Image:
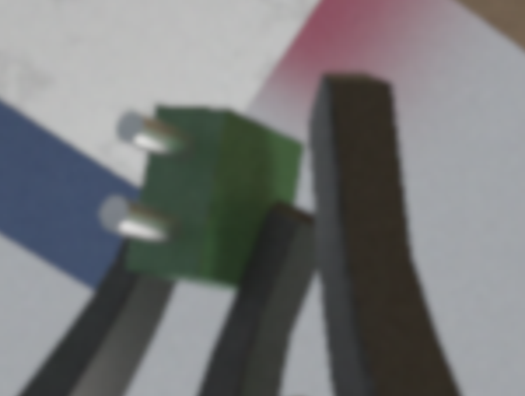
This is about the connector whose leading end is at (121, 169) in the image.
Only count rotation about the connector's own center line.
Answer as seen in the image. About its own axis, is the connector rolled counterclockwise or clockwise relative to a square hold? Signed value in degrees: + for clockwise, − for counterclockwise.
-14
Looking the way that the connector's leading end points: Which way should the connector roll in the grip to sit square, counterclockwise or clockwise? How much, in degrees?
14 deg counterclockwise
